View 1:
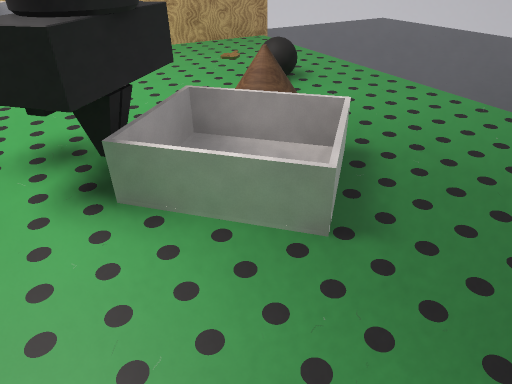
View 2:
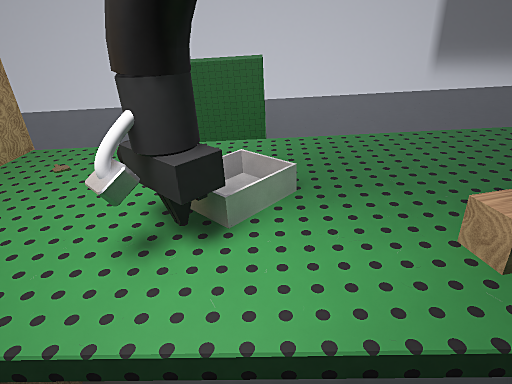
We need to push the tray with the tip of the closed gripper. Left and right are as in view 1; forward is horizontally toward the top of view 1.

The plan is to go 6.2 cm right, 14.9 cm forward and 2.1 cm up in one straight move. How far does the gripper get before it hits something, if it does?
All the way
